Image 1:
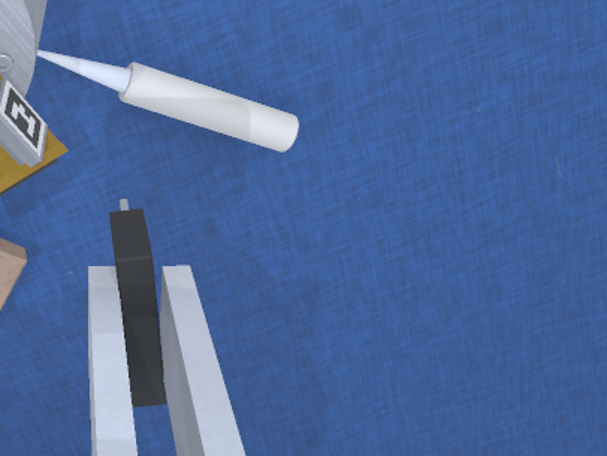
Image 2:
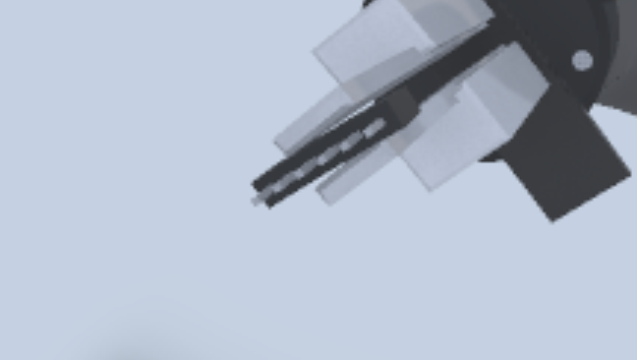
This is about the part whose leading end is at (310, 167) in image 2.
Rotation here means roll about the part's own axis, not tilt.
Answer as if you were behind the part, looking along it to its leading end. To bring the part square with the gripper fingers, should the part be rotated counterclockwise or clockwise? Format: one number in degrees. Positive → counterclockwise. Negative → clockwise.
-7

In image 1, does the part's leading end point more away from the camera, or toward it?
away

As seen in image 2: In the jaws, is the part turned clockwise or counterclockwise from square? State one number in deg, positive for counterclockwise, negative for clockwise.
-7

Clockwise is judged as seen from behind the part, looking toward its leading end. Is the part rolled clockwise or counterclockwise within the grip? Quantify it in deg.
7° counterclockwise
